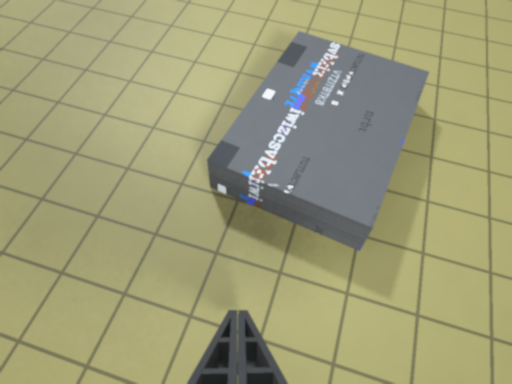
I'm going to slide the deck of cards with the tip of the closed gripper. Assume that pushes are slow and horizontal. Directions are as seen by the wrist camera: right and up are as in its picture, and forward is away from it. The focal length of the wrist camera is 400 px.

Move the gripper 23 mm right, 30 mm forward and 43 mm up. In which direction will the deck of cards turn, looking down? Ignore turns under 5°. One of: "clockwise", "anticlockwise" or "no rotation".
no rotation
